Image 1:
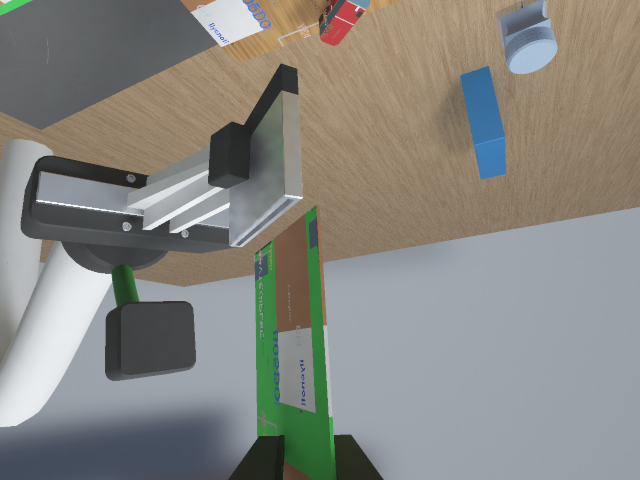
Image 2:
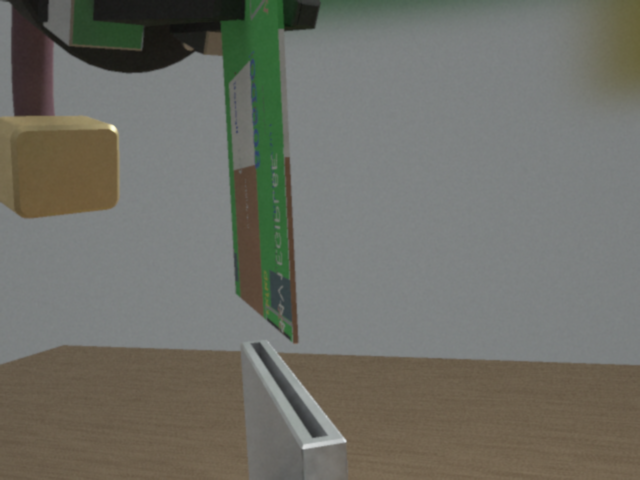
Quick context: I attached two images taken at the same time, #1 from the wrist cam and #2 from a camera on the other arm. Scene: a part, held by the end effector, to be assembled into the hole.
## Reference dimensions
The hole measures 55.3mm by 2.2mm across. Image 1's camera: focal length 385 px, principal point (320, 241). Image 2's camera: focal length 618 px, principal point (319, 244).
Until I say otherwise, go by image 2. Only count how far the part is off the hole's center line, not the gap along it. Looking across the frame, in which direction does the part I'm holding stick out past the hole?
To the left.
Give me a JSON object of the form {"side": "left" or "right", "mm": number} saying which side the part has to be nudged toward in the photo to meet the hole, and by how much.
{"side": "right", "mm": 2.8}
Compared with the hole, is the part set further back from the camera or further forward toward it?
Further back
